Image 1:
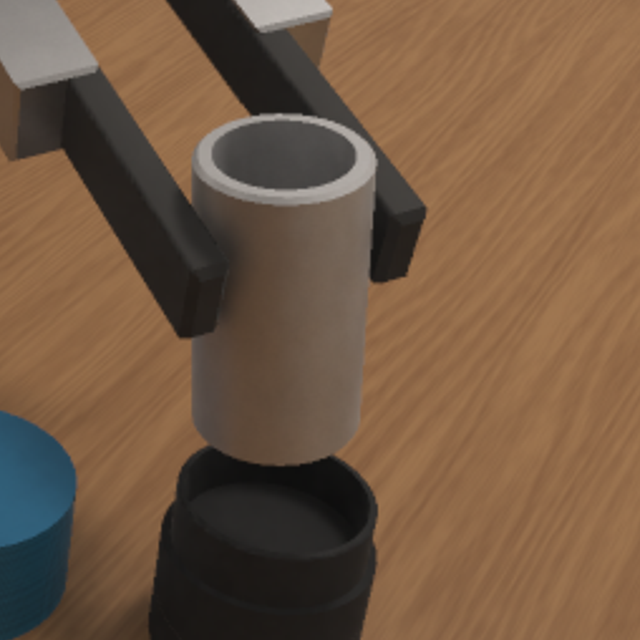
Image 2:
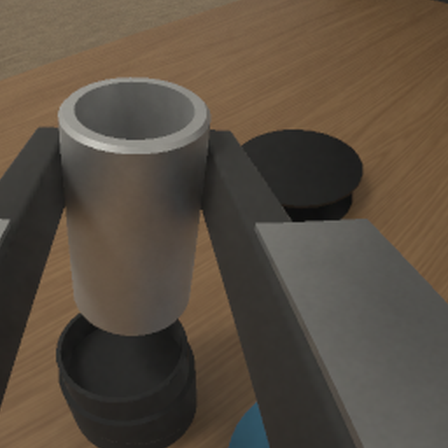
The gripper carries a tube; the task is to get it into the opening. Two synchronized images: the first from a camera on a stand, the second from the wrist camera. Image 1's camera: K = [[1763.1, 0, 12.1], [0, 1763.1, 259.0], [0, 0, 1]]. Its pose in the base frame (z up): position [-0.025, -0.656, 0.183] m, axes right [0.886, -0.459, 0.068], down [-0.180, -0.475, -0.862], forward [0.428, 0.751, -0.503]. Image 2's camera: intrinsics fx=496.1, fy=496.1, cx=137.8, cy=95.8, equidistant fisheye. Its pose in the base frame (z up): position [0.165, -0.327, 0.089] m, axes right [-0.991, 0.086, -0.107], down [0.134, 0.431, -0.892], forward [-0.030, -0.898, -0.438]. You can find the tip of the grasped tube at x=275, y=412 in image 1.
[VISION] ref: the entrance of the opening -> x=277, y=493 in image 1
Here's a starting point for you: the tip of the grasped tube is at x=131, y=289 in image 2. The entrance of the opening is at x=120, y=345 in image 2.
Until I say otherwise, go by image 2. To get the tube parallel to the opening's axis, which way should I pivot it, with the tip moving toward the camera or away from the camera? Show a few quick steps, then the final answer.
If it were straight, the tube would be seen about 42° from end-on
It's seen about 41° from end-on
Its top leans 42 - 41 = 1° toward the camera, so its tip points away from the camera
=> Toward
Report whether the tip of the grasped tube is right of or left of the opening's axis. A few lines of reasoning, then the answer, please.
Tip at x=131, y=289, opening at x=120, y=345
Gap along the axis ≈ 24.5 mm
Pushed straight in, it lands at x=140, y=337
Its miss has a component of 21.0 px right
Scale that way ≈ 3.1 px/mm
Offset = 21.0 / 3.1 = 6.8 mm
=> Right
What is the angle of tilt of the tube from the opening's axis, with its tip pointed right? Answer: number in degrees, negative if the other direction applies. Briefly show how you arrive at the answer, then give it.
Tip at x=131, y=289
50 mm back along its center line: x=133, y=146
If it were straight, that would be at x=107, y=145
The difference has a component of 26.0 px right
At about 4.31 px/mm, that's 26.0 / 4.31 = 6.0 mm
Its top leans asin(6.0 / 50) = 7° that way, so its tip points left
=> -7
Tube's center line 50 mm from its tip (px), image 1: x=282, y=201
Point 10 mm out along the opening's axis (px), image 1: x=284, y=456
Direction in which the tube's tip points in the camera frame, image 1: [0.05, 0.84, 0.53]
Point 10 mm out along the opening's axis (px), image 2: x=116, y=327
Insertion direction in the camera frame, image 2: [0.11, 0.89, 0.44]
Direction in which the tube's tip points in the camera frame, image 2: [-0.02, 0.89, 0.45]
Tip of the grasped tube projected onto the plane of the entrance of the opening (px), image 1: x=258, y=507
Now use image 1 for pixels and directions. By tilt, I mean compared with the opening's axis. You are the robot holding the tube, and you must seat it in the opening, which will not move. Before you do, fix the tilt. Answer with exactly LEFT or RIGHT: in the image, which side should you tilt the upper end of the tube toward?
RIGHT
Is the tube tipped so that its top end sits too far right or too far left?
left
